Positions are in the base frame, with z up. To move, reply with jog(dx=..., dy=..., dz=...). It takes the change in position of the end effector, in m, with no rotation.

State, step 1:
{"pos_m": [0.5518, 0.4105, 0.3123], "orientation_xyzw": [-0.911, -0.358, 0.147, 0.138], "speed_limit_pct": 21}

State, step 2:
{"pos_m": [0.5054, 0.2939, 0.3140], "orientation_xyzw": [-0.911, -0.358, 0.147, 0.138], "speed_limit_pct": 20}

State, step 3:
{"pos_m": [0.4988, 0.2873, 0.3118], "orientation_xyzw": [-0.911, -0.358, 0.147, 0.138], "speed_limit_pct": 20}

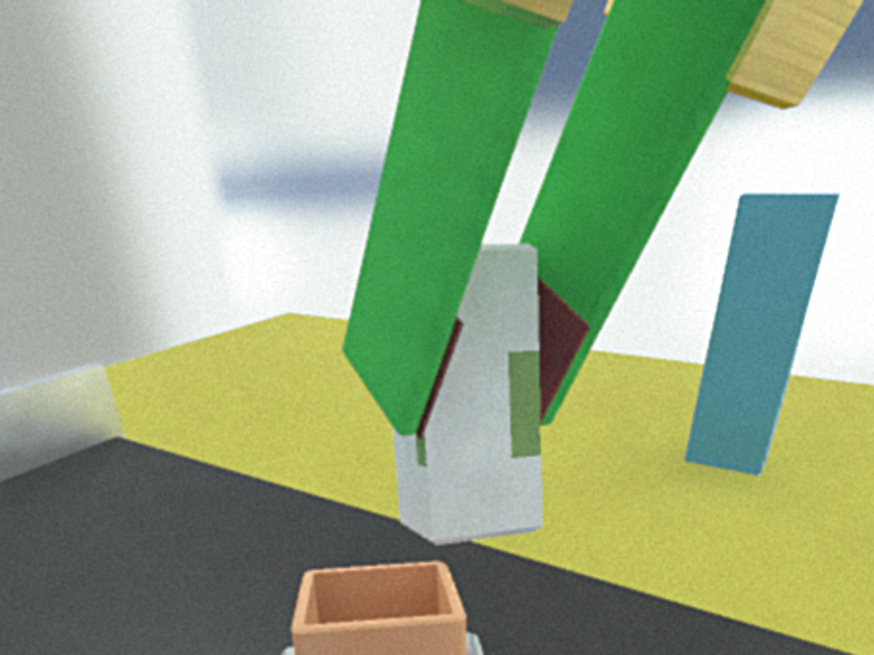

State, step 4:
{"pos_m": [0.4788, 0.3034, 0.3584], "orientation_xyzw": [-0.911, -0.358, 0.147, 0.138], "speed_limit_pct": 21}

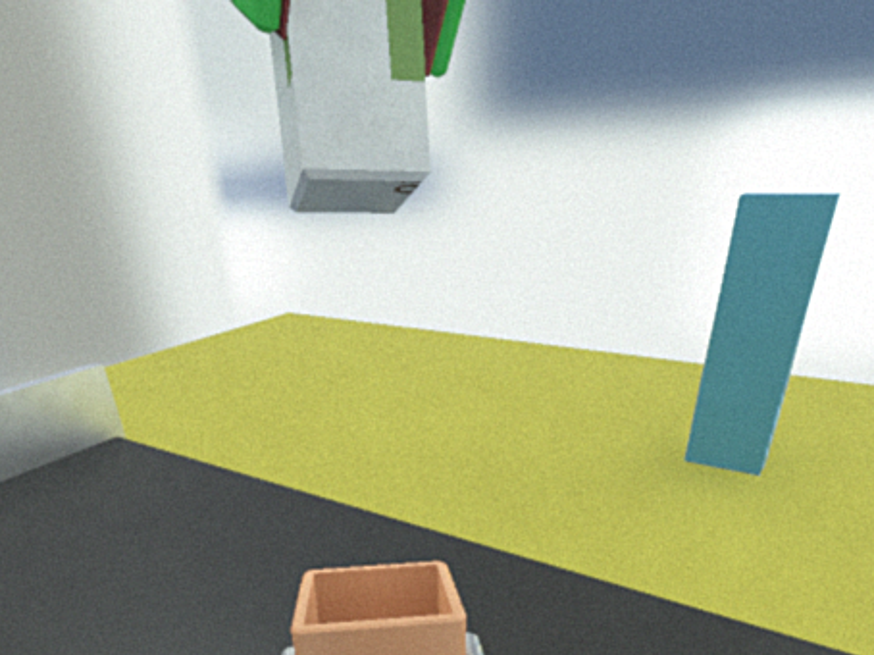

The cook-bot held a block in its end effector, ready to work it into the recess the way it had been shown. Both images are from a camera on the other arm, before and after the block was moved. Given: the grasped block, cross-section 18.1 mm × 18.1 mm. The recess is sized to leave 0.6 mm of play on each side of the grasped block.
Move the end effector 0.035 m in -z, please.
jog(dx=0.0000, dy=0.0000, dz=-0.0350)
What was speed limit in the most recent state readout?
21%
